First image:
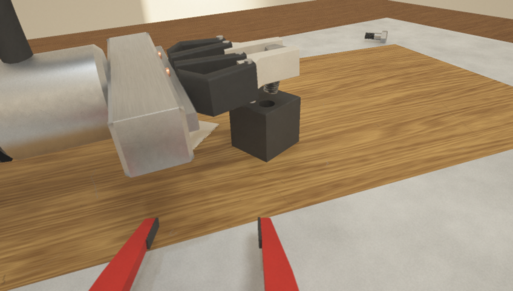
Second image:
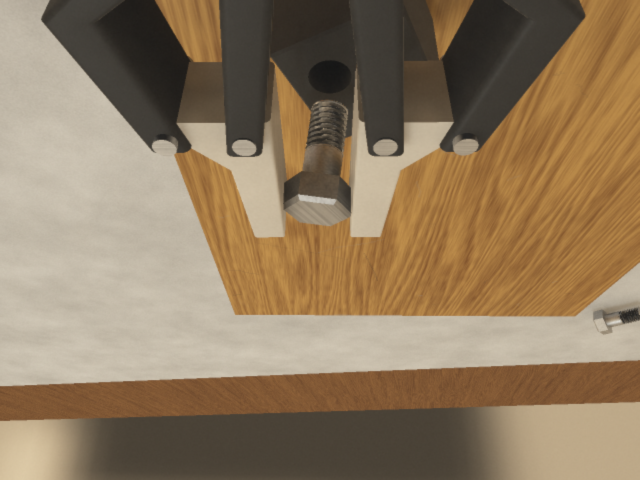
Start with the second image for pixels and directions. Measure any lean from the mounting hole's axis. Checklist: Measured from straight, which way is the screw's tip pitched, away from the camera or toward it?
The tip is pitched 9° toward the camera.
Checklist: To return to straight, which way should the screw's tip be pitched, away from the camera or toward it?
The tip should be pitched 9° away from the camera.
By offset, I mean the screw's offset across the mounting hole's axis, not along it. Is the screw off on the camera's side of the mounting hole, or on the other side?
the other side
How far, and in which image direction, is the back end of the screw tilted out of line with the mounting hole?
7° to the left
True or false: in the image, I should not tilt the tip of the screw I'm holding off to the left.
False
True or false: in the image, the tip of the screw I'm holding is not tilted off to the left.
True
